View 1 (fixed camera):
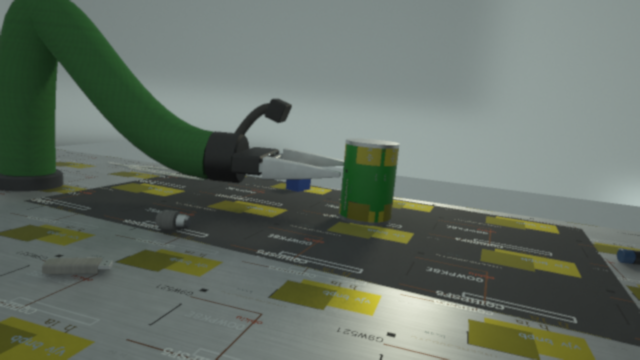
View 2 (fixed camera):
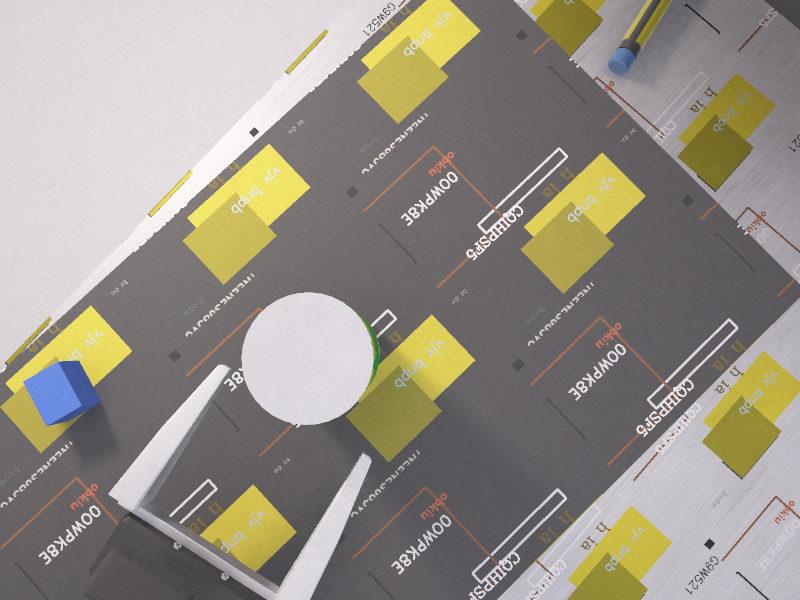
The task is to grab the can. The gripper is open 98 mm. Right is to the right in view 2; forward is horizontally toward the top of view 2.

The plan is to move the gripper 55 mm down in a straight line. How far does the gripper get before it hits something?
About 34 mm
